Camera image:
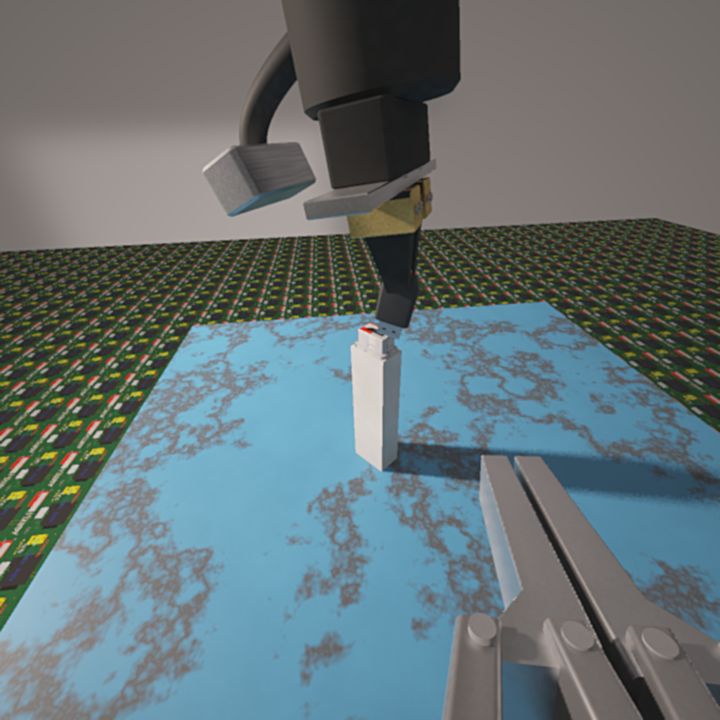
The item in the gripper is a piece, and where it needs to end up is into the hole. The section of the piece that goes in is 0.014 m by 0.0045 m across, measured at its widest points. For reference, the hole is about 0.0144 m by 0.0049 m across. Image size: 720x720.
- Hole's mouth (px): [376, 331]
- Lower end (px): [388, 334]
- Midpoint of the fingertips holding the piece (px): [401, 288]
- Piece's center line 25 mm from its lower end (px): [397, 297]
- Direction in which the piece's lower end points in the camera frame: [-0.16, 0.79, 0.59]
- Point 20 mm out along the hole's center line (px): [376, 301]
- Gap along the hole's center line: 1.5 mm
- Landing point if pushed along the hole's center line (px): [388, 336]

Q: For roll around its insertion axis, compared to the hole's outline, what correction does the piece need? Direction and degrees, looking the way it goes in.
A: Clockwise 26°

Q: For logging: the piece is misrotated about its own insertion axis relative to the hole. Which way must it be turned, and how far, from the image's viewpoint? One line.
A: clockwise 26 degrees

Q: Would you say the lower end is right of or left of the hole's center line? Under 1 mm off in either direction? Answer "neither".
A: Right

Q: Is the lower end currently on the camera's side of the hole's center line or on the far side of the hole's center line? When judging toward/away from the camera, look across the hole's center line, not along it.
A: Camera's side

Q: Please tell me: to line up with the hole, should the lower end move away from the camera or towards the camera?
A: Away

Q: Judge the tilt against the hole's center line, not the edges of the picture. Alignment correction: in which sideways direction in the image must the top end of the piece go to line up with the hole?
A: Left

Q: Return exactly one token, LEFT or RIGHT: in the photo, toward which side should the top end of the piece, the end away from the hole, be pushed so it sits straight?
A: LEFT
